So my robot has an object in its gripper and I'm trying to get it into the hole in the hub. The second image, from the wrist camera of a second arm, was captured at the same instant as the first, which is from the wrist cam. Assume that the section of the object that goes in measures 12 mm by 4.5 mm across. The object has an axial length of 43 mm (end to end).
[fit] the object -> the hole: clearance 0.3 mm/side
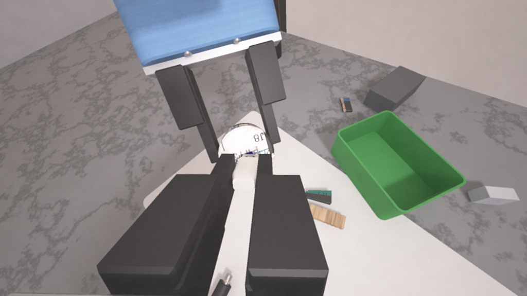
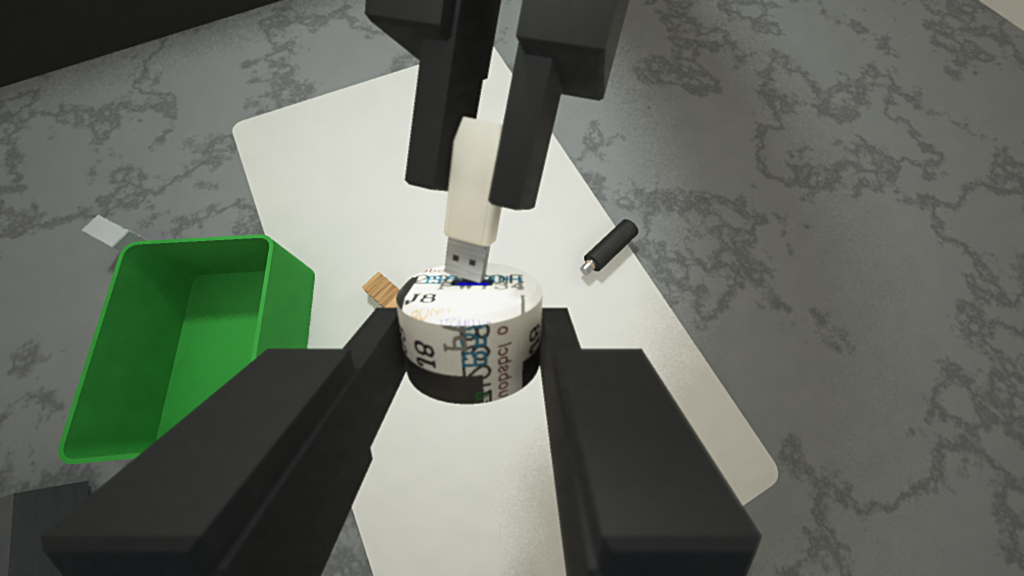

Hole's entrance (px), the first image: x=247, y=155
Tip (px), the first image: x=250, y=156
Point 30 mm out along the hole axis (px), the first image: x=250, y=169
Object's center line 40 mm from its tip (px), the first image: x=244, y=181
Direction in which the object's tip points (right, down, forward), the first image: [0.02, -0.29, 0.96]
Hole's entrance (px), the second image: x=472, y=282
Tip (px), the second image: x=464, y=275
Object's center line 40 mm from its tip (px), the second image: x=484, y=135
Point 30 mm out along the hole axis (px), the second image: x=467, y=179
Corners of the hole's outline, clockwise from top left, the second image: x=452, y=279, x=493, y=279, x=492, y=285, x=449, y=285
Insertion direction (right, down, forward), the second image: [0.00, 0.92, 0.40]
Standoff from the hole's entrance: 2 mm
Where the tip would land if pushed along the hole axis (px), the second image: x=464, y=281
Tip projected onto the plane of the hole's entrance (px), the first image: x=250, y=156

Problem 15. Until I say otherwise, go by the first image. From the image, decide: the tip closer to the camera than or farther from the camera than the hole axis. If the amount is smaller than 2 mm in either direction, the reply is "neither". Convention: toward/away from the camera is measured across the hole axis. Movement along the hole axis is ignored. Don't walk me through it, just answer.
neither

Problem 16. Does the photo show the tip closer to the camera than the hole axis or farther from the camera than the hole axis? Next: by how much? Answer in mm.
Farther, 1 mm

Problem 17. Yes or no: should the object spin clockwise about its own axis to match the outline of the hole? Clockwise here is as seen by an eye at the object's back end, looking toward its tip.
No

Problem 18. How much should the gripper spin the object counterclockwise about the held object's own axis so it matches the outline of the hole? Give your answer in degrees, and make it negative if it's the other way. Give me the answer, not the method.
16

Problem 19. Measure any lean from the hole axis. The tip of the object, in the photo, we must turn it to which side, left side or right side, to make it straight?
left

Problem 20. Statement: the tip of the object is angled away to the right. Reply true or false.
true

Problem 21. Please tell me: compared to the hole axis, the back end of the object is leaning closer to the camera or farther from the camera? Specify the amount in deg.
Farther, 1°
